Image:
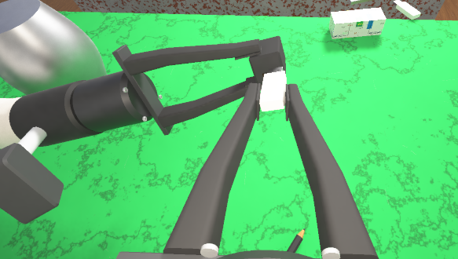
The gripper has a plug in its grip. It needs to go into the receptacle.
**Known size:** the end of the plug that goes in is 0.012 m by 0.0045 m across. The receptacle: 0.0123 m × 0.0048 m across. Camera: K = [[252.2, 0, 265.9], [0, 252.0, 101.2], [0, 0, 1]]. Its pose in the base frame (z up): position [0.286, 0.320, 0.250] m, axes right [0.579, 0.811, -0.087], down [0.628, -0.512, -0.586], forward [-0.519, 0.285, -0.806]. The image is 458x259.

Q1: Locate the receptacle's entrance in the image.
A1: (269, 74)
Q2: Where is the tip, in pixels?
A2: (276, 69)
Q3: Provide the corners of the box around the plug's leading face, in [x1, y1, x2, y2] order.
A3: [268, 66, 283, 73]
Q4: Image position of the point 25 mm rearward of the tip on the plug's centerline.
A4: (274, 84)
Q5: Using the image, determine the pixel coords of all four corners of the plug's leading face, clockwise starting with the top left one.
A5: (268, 68), (282, 66), (283, 71), (270, 73)
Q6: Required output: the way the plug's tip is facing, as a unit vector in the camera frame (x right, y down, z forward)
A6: [0.09, -0.57, 0.81]
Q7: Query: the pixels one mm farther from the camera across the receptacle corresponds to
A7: 1.0
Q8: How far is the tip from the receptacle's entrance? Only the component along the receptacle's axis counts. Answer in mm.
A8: 1.9 mm
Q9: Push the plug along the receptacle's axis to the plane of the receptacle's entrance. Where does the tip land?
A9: (276, 68)
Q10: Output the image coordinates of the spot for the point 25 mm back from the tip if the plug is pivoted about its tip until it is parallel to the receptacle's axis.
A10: (275, 83)
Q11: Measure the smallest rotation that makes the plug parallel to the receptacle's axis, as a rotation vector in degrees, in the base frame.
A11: [-2, -1, 2]
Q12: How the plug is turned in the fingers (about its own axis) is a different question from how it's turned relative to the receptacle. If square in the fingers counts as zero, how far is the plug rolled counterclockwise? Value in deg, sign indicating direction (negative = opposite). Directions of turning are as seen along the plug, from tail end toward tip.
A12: 13
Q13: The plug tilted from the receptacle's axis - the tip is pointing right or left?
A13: right
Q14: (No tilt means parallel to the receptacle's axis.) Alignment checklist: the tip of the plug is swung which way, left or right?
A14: right
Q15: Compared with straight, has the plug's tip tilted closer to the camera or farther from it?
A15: Closer to the camera.
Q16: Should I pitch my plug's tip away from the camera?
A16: Yes.
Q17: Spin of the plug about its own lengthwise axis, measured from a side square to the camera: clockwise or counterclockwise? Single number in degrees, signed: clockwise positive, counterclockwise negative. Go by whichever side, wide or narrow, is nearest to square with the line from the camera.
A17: -18
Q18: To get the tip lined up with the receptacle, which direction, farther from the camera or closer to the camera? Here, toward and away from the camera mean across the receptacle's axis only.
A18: farther
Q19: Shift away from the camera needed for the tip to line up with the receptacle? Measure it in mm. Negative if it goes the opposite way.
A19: 5.9
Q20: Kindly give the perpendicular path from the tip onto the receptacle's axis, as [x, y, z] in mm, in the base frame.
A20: [-2.4, -6.2, -4.7]
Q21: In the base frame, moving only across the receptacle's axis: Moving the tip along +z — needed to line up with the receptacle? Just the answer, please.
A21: no
